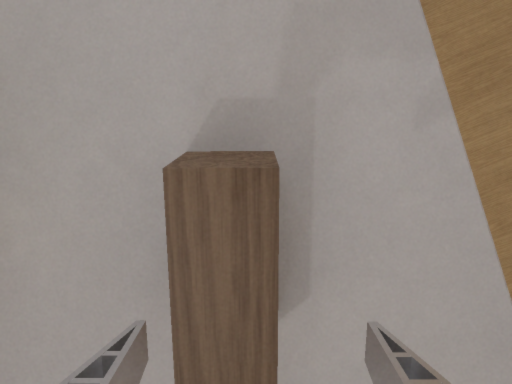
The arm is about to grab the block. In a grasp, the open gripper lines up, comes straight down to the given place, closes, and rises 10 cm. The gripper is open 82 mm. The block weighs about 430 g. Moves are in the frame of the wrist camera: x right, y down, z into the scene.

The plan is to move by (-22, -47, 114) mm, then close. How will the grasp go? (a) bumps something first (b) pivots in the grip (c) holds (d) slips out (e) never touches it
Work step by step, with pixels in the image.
Open fingertips: (160, 205) and (284, 206)
Their height above the table: 39 mm
Way in: clear.
The fingers overlap it by 39 mm from their tips.
Width at the pads: 64 mm
Once gripped, the pads press on it head-on.
Weight: about 430 g
Center of mass: (228, 262), 40 mm horizontally from the middle of where it's gripped
The pads can hold that.
Answer: c

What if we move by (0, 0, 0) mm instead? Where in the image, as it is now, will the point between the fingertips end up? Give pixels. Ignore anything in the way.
(256, 339)
